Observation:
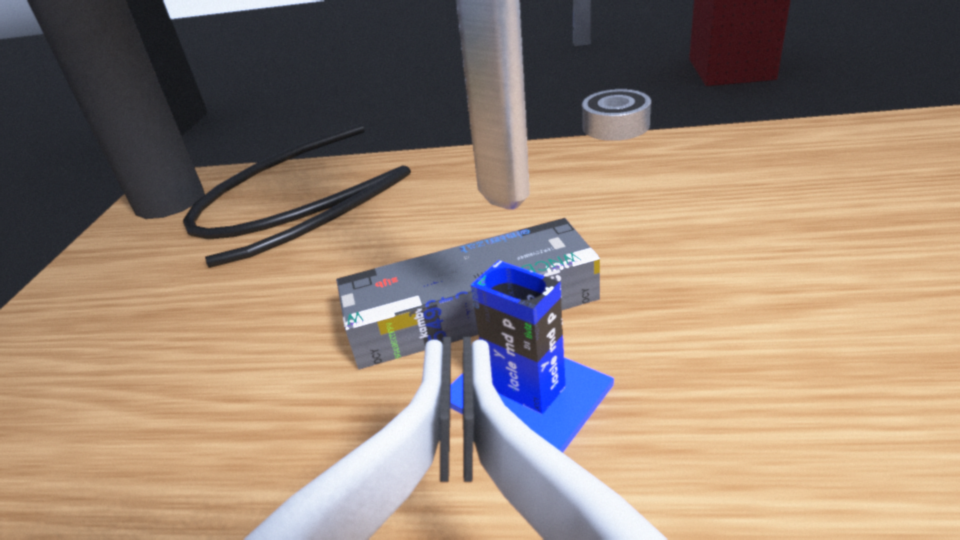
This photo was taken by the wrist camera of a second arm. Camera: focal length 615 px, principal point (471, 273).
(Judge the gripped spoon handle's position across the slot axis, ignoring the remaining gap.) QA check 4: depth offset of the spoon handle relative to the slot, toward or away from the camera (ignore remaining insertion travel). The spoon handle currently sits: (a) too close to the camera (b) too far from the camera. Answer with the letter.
b

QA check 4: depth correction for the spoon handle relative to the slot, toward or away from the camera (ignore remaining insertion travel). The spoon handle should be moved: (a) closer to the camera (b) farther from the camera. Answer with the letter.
a

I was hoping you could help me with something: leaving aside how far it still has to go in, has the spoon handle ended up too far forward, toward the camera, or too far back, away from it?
back
